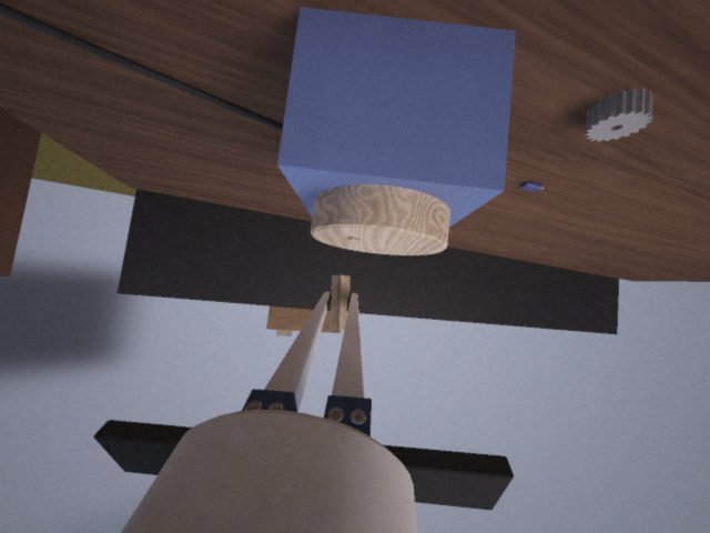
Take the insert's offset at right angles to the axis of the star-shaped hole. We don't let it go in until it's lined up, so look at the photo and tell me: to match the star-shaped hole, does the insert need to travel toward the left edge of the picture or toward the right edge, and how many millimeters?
Toward the right edge, 5 mm
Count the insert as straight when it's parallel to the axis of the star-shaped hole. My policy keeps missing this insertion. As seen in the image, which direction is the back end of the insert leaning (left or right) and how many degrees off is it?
Right, 5 degrees
